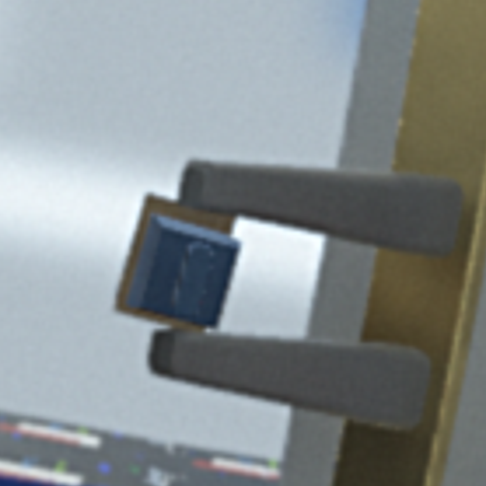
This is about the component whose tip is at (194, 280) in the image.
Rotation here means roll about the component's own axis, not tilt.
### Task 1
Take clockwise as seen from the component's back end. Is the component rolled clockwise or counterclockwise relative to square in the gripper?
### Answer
counterclockwise
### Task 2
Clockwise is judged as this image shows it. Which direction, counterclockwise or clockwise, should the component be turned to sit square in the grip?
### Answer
counterclockwise
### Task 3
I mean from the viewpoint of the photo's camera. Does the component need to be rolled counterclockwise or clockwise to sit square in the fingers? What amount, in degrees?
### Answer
counterclockwise, 5.5°
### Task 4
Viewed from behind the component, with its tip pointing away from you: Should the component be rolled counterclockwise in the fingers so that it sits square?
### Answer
no
